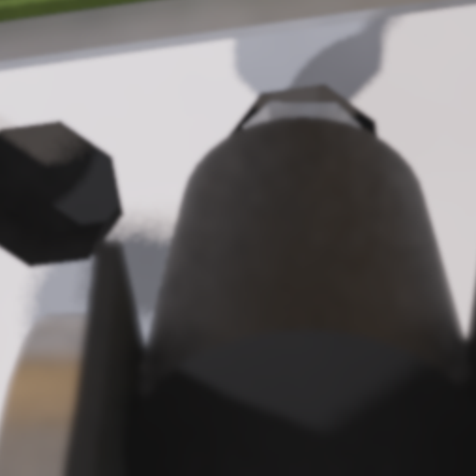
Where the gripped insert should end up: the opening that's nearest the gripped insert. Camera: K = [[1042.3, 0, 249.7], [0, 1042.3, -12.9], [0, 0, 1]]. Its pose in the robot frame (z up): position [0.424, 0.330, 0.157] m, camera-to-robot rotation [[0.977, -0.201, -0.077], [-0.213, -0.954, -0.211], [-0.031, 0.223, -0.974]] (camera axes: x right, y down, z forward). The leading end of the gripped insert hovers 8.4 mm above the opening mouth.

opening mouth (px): [303, 161]
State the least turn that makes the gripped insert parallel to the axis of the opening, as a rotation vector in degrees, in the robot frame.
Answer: [-1, 1, 0]
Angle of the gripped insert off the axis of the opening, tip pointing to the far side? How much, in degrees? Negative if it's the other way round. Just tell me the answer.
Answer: -1.1
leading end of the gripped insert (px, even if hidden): [302, 174]
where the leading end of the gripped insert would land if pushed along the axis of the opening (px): [300, 139]
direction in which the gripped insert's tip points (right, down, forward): [0.04, -0.24, 0.97]
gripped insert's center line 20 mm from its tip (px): [304, 291]
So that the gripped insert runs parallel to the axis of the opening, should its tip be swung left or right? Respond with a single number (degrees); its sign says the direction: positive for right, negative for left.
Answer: -0.6
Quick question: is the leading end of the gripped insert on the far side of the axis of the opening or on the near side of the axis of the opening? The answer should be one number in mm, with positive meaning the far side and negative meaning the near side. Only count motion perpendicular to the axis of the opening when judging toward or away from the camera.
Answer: -2.2
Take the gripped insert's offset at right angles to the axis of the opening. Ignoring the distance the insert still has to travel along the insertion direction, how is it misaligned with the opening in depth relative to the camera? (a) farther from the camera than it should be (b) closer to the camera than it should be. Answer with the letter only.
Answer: b
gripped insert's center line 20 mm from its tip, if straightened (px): [307, 286]
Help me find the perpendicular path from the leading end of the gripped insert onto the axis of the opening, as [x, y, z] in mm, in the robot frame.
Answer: [-0.2, -2.2, 0.0]
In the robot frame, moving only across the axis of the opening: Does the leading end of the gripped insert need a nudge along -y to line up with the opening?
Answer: yes
